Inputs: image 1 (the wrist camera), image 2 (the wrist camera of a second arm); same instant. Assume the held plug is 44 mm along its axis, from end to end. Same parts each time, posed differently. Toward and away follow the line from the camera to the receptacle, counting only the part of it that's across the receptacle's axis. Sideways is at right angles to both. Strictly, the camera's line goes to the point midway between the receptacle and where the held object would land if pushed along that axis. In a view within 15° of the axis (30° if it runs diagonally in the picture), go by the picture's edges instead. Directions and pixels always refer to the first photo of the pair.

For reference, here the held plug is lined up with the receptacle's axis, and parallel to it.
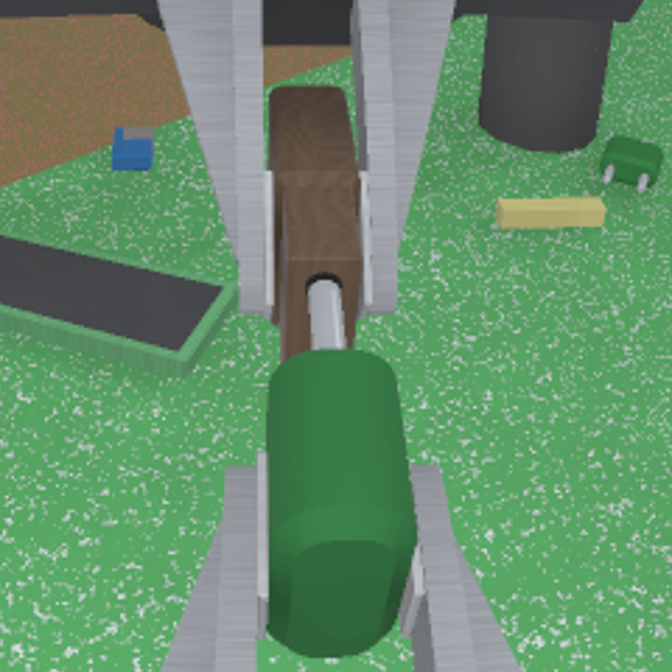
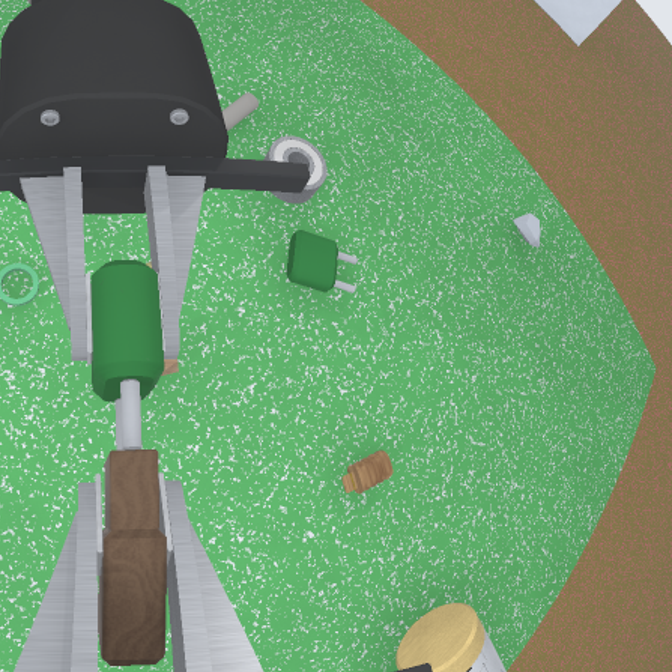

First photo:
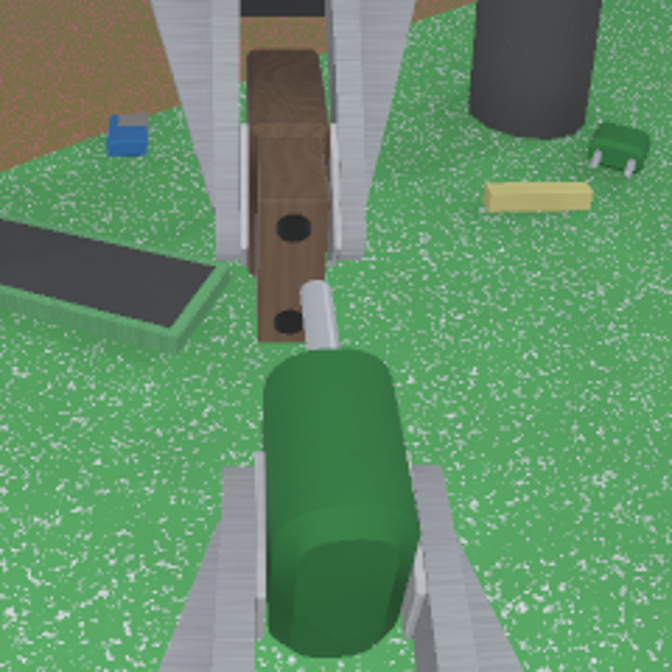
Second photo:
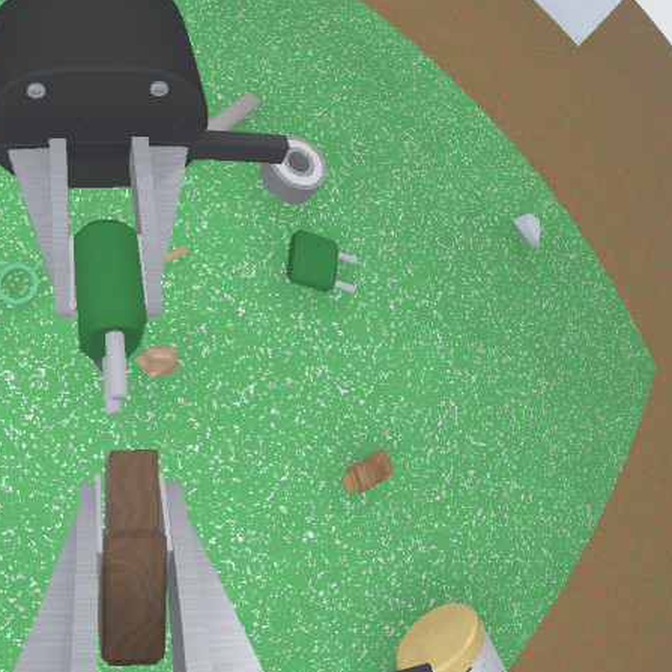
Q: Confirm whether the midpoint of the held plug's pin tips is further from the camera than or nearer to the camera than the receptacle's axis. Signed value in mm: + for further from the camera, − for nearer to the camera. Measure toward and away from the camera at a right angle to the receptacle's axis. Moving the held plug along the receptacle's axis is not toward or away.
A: 1.2
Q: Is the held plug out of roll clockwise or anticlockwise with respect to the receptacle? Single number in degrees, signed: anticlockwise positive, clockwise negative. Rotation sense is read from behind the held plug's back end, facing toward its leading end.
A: 0
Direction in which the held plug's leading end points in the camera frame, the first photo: [0.02, -0.63, 0.77]

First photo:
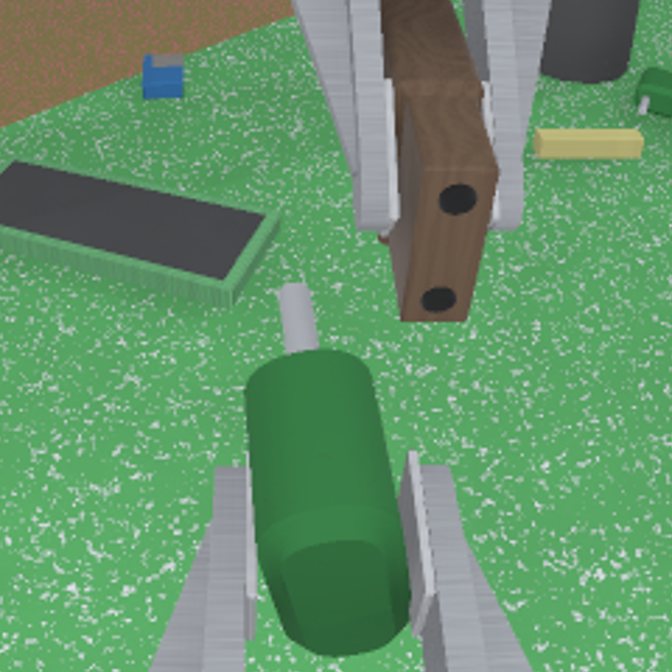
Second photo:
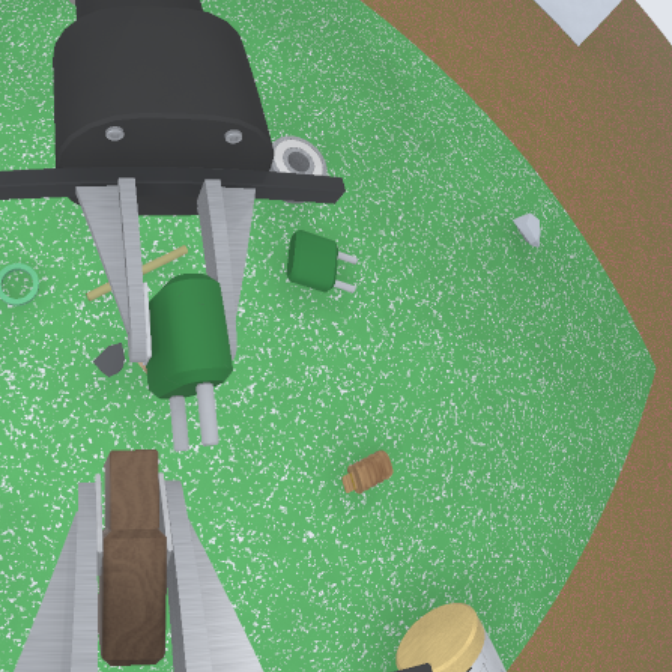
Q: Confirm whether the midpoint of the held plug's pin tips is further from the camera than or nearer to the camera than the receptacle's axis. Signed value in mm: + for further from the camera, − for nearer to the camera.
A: 10.1
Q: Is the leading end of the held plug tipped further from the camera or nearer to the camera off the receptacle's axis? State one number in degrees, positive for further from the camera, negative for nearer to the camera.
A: 3
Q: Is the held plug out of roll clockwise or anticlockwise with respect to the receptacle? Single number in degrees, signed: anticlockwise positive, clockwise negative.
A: 12
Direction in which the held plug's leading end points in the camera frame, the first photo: [-0.01, -0.63, 0.78]

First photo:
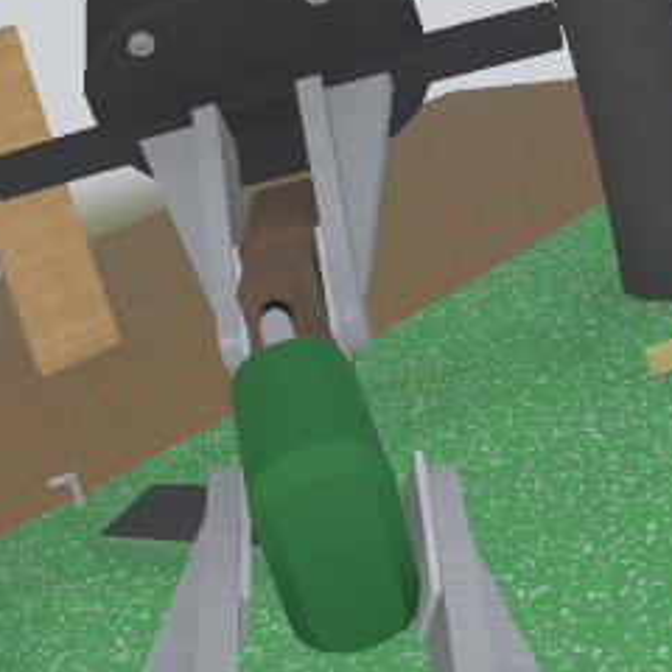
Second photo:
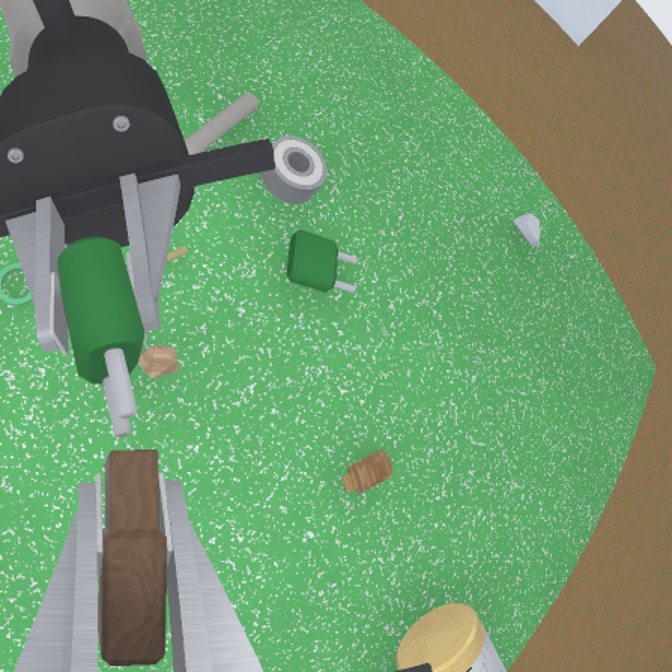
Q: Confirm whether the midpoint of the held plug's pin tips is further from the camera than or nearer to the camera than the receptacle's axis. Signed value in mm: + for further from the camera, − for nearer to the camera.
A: -2.7
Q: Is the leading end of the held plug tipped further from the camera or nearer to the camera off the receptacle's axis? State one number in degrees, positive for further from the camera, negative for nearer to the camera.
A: 0
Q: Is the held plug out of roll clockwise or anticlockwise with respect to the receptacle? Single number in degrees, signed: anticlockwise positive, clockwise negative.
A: -1
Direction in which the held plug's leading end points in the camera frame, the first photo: [-0.04, -0.39, 0.92]

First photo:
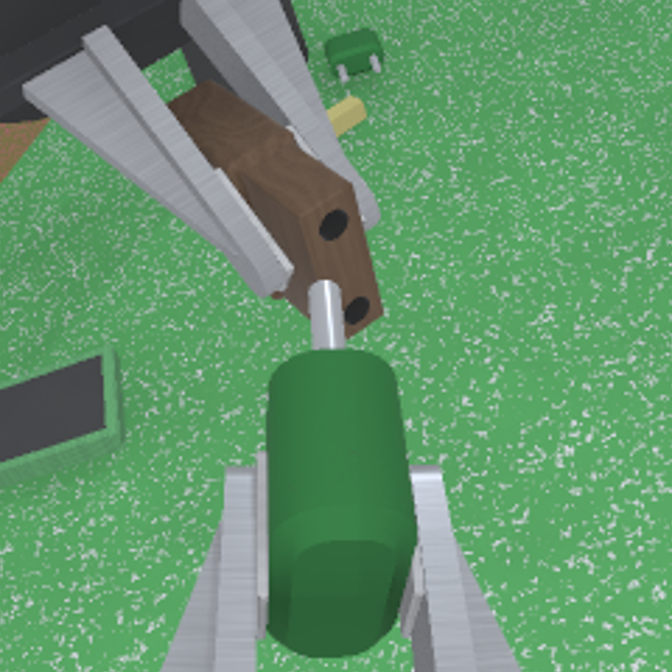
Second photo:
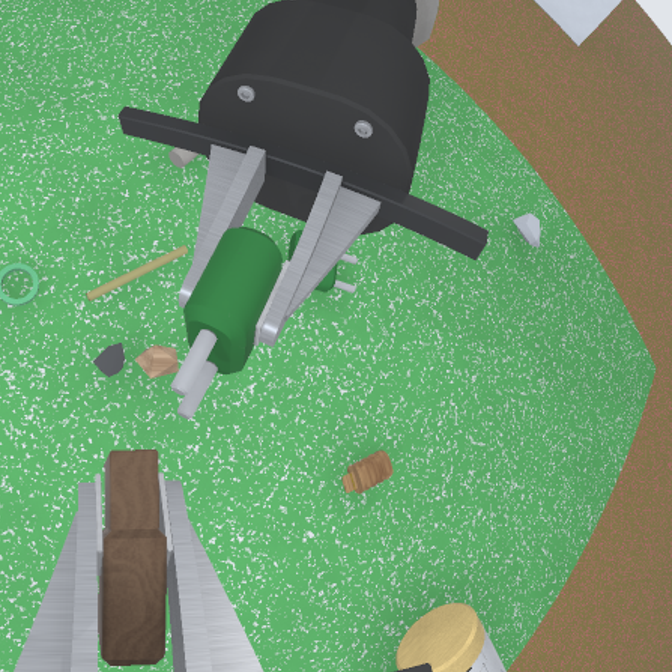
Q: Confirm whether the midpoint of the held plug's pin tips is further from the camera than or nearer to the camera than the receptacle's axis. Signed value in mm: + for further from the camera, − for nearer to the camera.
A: -7.9
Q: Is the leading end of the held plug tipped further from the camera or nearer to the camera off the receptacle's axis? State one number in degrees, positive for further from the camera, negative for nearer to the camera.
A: 16
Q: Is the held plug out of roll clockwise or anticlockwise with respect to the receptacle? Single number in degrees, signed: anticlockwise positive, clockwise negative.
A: -16
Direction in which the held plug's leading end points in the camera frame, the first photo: [0.05, -0.63, 0.77]

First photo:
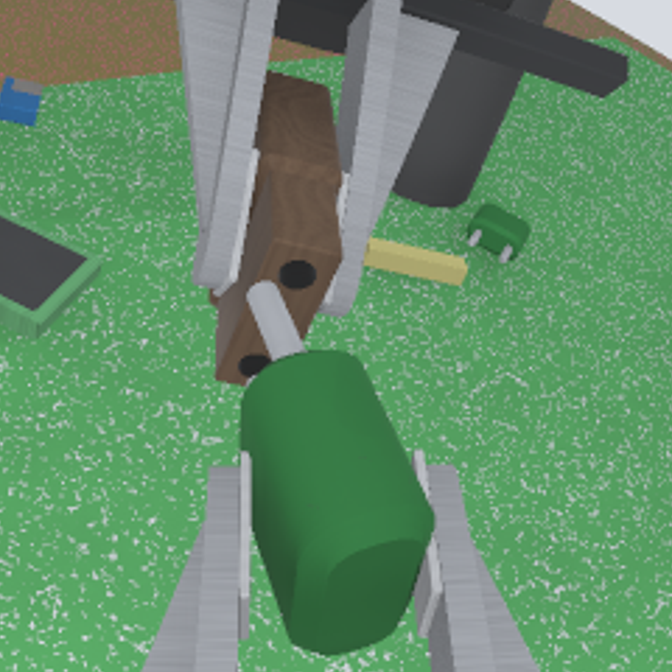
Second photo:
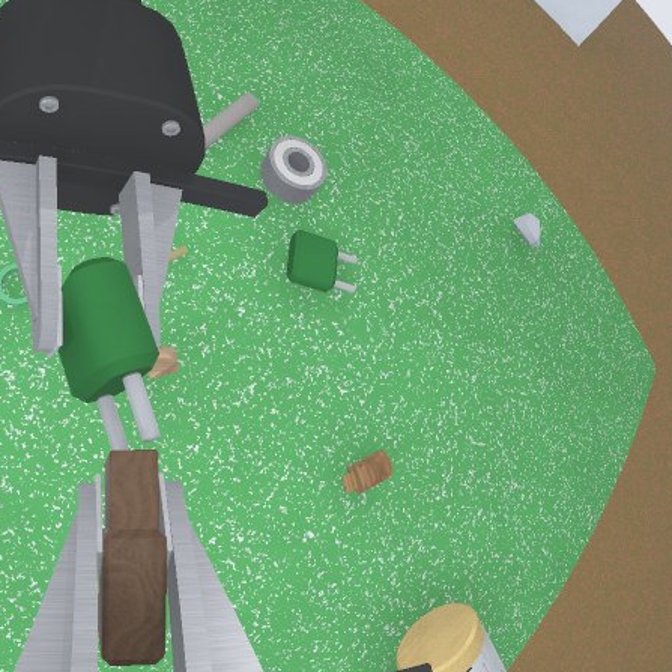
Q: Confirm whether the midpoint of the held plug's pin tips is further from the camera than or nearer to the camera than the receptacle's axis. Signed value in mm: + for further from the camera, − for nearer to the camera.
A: 0.6
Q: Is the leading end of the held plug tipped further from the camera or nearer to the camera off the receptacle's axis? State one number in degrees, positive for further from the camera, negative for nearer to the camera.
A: -3
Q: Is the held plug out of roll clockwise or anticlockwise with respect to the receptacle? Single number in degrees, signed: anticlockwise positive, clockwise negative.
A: 17
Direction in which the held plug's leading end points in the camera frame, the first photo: [-0.23, -0.64, 0.73]
